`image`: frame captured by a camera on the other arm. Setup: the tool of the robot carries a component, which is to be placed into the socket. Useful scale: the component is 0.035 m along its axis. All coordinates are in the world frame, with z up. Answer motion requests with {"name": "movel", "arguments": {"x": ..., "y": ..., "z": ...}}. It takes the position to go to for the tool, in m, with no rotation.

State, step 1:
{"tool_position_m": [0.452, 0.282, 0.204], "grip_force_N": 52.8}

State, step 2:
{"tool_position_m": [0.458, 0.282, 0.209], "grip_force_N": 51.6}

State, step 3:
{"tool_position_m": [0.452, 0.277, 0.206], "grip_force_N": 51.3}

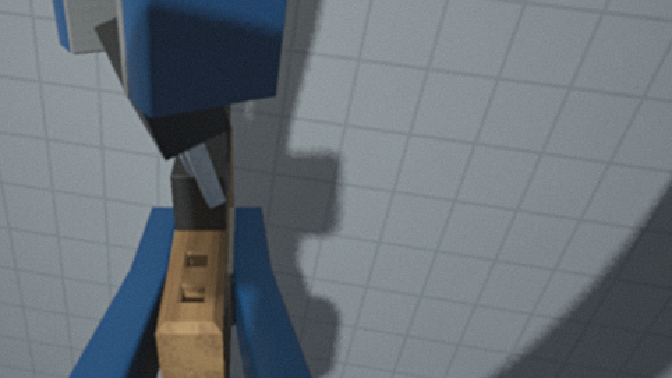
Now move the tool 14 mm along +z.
{"name": "movel", "arguments": {"x": 0.452, "y": 0.277, "z": 0.220}}

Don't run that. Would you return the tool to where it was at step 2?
{"name": "movel", "arguments": {"x": 0.458, "y": 0.282, "z": 0.209}}
